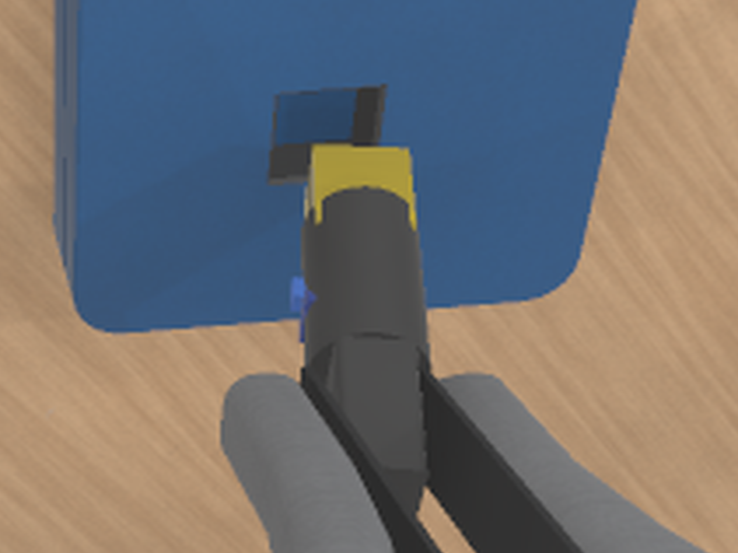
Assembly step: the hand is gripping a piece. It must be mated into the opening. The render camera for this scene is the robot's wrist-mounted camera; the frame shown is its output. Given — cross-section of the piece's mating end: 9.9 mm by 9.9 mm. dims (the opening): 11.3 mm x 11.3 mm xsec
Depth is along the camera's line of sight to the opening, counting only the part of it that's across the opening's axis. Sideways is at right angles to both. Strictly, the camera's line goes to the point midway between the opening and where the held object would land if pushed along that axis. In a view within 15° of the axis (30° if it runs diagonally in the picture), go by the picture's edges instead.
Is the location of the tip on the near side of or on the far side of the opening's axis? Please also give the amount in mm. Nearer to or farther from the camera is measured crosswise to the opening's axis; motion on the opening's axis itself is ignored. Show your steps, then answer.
Tip at (355, 176), opening at (326, 136)
Gap along the axis ≈ 7.2 mm
Pushed straight in, it lands at (335, 141)
Its miss has a component of 9.2 px to the far side
Scale that way ≈ 7.08 px/mm
Offset = 9.2 / 7.08 = 1.3 mm
Answer: far side, 1.3 mm

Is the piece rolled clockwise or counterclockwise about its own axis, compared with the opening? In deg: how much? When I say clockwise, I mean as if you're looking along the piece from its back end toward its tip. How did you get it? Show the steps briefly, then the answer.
Across its tip, its midline runs from (310, 174) to (400, 178)
Matched to the opening, that would run from (310, 173) to (400, 178)
So it's rolled about 1° counterclockwise
Answer: counterclockwise, 1 deg

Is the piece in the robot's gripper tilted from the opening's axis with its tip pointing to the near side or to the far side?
near side

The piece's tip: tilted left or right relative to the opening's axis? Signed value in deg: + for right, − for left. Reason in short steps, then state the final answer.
Tip at (355, 176)
30 mm back along its center line: (369, 396)
If it were straight, that would be at (451, 348)
The difference has a component of 96.2 px left
At about 10.73 px/mm, that's 96.2 / 10.73 = 9.0 mm
Its back end leans asin(9.0 / 30) = 17° that way, so its tip points right
Answer: 17

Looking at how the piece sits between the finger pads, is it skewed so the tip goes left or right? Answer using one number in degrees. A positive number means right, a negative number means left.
11

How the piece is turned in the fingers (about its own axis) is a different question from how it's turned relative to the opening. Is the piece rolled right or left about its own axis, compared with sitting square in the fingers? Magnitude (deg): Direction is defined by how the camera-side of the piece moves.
left, 8 deg
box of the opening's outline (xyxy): [272, 89, 381, 181]
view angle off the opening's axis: 37 deg
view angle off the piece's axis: 47 deg
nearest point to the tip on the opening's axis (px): (345, 170)
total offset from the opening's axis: 1.4 mm
